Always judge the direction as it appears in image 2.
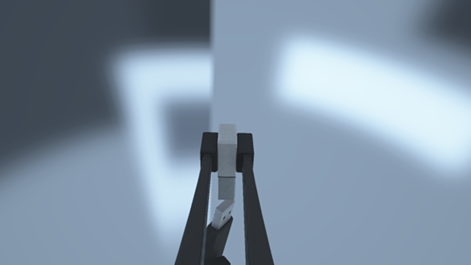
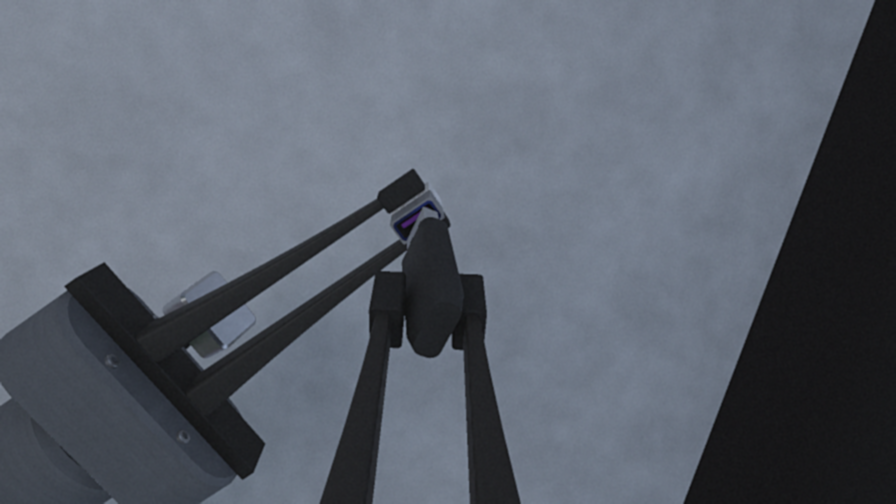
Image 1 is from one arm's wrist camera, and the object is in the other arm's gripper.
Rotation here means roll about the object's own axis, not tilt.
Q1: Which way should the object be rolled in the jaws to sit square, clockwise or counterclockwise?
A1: counterclockwise
